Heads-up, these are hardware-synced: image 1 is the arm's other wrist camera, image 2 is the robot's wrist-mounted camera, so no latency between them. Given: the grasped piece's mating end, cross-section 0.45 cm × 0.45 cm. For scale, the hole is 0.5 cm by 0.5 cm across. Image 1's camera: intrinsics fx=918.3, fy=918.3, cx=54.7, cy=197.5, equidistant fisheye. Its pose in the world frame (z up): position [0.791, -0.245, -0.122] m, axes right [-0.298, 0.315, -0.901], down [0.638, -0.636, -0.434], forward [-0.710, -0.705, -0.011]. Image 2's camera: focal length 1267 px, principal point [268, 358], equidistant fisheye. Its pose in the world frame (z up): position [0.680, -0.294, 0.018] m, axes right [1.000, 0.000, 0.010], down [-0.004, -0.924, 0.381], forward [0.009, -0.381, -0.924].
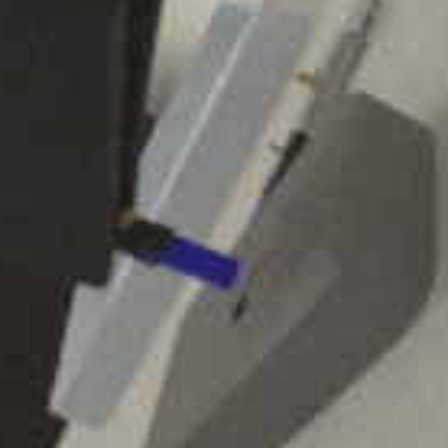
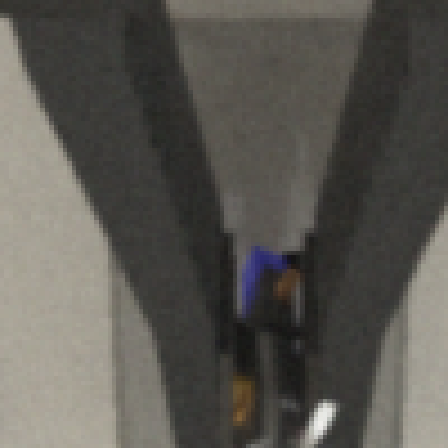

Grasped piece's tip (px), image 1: [234, 276]
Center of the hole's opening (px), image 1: [239, 309]
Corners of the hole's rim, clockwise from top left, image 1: [248, 290], [243, 312], [229, 328], [234, 307]
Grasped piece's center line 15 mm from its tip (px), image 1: [152, 244]
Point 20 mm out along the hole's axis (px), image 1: [132, 258]
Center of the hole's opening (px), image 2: [298, 266]
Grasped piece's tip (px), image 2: [262, 263]
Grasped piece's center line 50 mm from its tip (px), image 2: [273, 443]
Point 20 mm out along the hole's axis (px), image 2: [303, 314]
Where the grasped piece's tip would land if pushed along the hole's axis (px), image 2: [262, 258]
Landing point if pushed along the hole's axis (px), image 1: [247, 282]
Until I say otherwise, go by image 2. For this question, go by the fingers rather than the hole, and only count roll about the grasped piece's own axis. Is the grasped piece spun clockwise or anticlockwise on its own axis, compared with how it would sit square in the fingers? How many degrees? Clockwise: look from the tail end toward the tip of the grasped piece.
Can't tell exactly from this view: somewhere between 46° clockwise and 10° clockwise. A closer look or another angle would help.
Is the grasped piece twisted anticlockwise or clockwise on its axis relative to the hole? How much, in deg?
Unclear from this view: probably between 57° clockwise and 21° clockwise. I'd look again from closer, or from another side.
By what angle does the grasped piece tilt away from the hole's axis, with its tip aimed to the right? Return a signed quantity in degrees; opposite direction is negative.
-1
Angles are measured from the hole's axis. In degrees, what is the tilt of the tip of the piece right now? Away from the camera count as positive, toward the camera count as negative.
-5°
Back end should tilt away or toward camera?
toward
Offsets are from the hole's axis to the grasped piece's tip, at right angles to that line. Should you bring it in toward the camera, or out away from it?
Out away from it
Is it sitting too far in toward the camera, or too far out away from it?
Too far in toward the camera
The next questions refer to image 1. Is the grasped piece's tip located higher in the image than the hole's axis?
Yes
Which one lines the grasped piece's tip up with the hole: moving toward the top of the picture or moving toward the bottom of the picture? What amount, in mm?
Down, 5 mm
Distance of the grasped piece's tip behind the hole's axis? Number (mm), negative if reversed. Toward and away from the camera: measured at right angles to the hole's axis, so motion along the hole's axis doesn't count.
3
